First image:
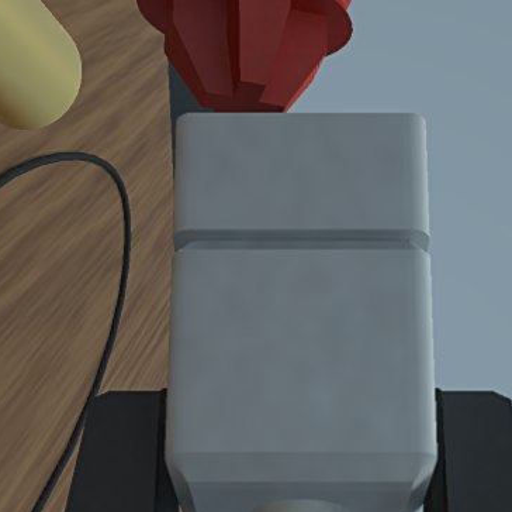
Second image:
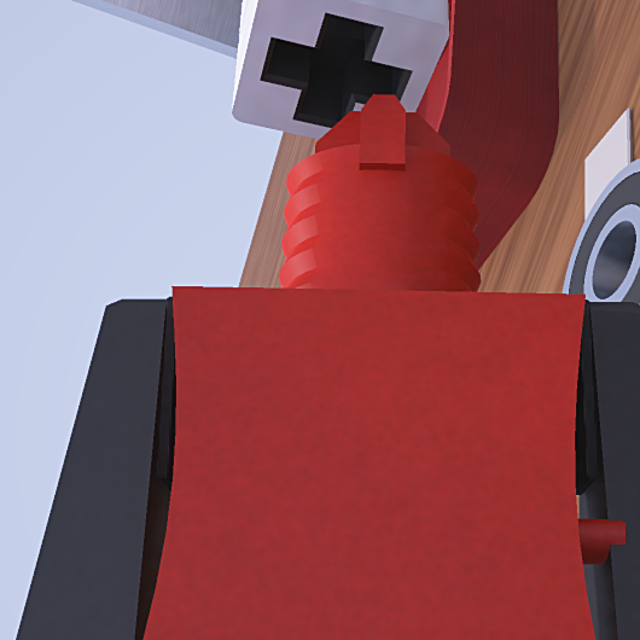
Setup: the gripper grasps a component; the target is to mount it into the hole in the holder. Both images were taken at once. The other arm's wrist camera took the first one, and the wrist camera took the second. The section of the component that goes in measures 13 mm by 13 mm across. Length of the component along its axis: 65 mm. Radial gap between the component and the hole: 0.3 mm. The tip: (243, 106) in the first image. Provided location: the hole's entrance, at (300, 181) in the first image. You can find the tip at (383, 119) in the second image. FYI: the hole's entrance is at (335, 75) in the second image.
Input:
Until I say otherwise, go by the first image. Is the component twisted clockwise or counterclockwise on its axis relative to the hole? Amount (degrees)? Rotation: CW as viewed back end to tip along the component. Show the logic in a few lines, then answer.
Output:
Across its tip, its midline runs from (203, 99) to (282, 114)
Matched to the hole, that would run from (202, 106) to (283, 107)
So it's rolled about 16° counterclockwise
So: Counterclockwise, 16°

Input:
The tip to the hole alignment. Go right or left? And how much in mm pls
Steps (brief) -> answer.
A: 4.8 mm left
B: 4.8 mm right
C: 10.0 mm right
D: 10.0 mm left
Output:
Tip at (243, 106), hole at (300, 181)
Gap along the axis ≈ 6.1 mm
Pushed straight in, it lands at (242, 171)
Its miss has a component of 58.7 px left
Scale that way ≈ 12.29 px/mm
Offset = 58.7 / 12.29 = 4.8 mm
So: B

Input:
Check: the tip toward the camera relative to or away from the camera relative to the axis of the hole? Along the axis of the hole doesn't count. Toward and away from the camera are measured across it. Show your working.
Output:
The first image: tip at (243, 106), hole at (300, 181)
The second image: tip at (383, 119), hole at (335, 75)
Let g be the gap along the axis, d the offset away from the first image's camera, and s the offset to the right in the first image
s ≈ -4.8 mm
In the first image it looks 5.9 mm out along the axis: 0.85 g - 0.53 d - 0.01 s = 5.9
In the second image it looks 3.9 mm out along the axis: 0.69 g + 0.71 d - 0.14 s = 3.9
Solving: g = 6.1 mm, d = -1.3 mm
So: Toward

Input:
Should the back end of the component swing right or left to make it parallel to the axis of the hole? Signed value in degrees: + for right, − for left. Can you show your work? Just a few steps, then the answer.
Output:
Tip at (243, 106)
10 mm back along its center line: (246, 4)
If it were straight, that would be at (244, 4)
The difference has a component of 1.8 px right
At about 11.83 px/mm, that's 1.8 / 11.83 = 0.2 mm
Its back end leans asin(0.2 / 10) = 1° that way, so its tip points left
So: -1
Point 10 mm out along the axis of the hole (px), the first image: (300, 77)
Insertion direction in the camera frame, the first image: [0.00, 0.96, -0.29]
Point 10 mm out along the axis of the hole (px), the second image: (333, 149)
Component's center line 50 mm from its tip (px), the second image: (372, 592)
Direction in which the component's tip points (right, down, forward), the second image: [0.01, -0.88, 0.47]
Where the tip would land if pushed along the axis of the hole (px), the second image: (384, 75)
